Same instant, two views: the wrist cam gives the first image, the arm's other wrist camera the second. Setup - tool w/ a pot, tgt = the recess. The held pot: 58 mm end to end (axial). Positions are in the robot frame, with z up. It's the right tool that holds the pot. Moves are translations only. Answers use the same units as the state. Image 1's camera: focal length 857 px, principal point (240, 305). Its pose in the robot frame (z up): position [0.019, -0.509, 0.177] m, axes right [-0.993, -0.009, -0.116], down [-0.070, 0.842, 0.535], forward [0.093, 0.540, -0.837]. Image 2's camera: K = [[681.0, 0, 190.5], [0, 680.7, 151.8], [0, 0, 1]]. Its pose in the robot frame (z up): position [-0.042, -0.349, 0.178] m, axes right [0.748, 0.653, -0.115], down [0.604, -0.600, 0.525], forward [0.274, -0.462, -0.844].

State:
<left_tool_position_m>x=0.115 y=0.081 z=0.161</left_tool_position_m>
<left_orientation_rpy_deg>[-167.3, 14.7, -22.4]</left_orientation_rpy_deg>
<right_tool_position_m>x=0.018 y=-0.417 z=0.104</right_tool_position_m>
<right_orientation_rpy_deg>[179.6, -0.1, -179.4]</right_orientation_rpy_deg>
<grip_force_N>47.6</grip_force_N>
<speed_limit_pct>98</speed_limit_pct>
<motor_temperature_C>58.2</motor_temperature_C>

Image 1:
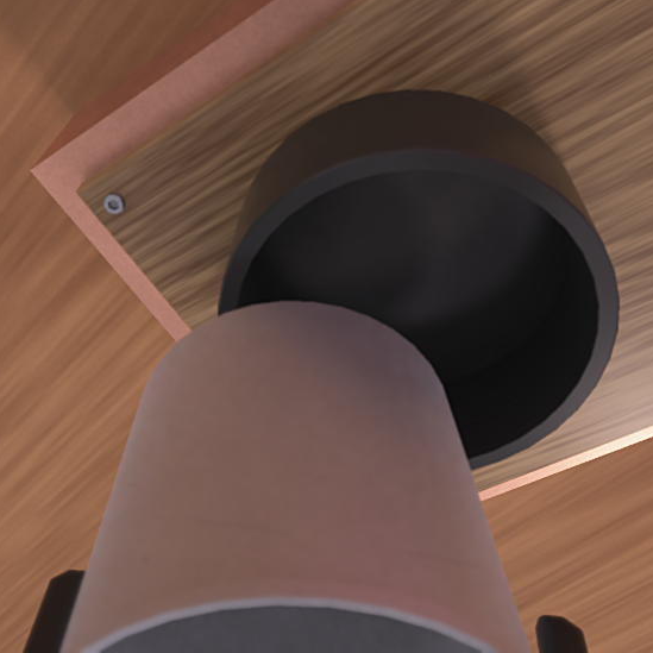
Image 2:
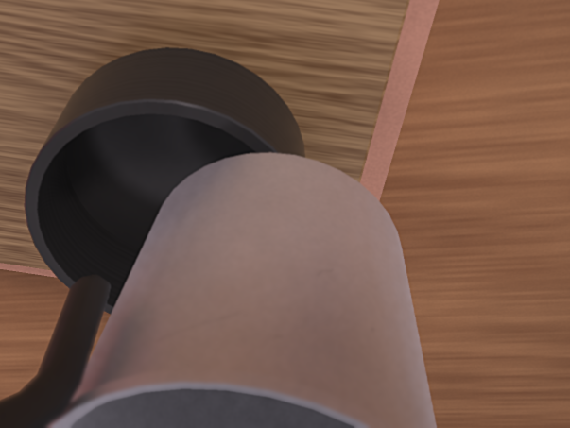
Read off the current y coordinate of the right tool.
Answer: -0.417
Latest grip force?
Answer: 47.6 N
